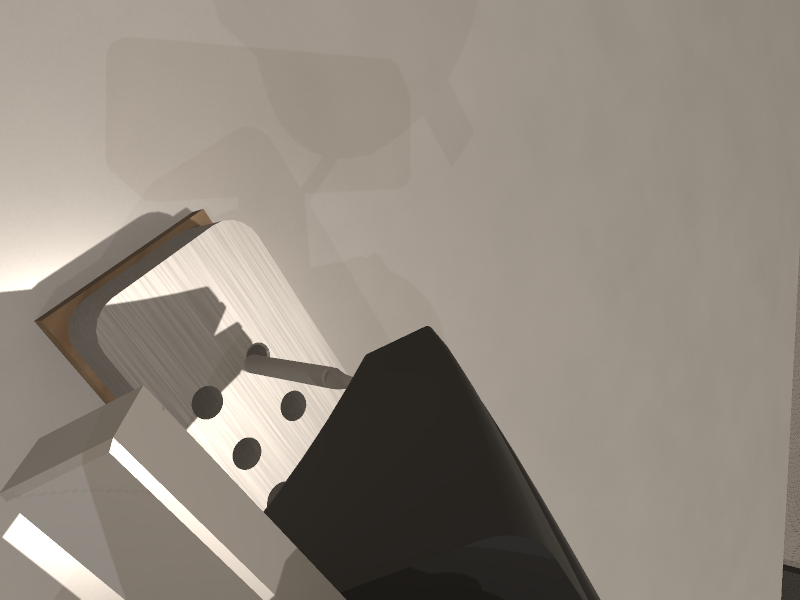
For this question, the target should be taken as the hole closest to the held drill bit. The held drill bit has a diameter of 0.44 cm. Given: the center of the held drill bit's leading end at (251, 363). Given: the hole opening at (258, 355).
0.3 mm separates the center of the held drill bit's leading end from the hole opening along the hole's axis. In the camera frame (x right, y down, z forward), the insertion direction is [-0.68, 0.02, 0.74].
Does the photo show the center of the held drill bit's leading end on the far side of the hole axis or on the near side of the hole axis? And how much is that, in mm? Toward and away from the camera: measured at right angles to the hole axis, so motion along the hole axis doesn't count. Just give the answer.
1.7 mm to the near side

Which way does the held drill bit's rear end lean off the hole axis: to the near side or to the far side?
far side

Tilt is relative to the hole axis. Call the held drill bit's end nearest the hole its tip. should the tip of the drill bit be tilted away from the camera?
yes

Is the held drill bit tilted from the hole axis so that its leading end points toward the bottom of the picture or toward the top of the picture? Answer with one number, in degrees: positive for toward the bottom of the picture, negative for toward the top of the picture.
-2

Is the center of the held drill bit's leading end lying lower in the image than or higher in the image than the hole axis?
lower

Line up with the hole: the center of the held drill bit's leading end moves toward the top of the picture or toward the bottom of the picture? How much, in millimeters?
2.0 mm up
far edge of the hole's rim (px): (268, 356)
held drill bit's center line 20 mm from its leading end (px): (304, 372)
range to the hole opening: 15.6 cm
